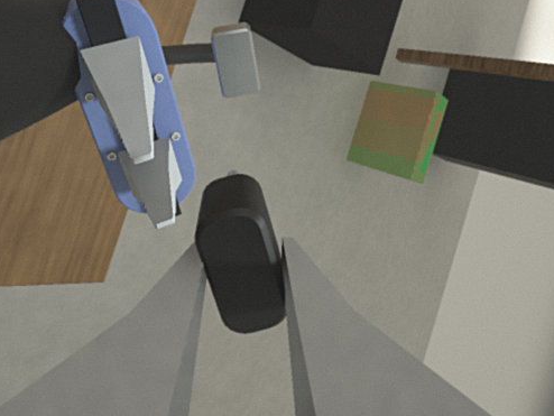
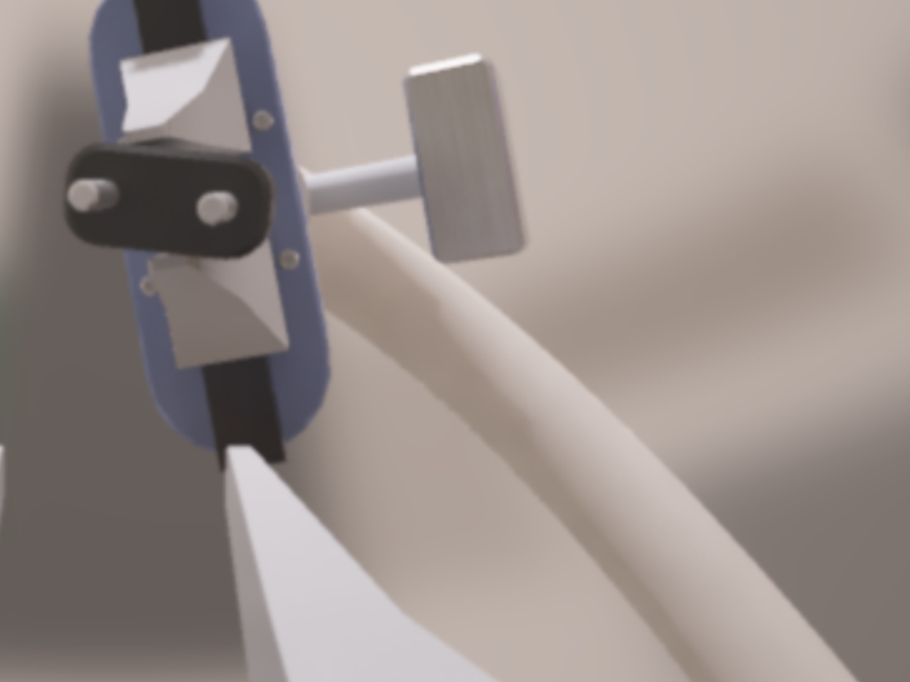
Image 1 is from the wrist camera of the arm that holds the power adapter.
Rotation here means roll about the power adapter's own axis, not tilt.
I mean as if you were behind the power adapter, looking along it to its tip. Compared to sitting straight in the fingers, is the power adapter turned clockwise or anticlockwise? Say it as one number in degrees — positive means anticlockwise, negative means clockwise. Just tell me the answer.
17
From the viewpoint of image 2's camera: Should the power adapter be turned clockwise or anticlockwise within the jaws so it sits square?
Anticlockwise
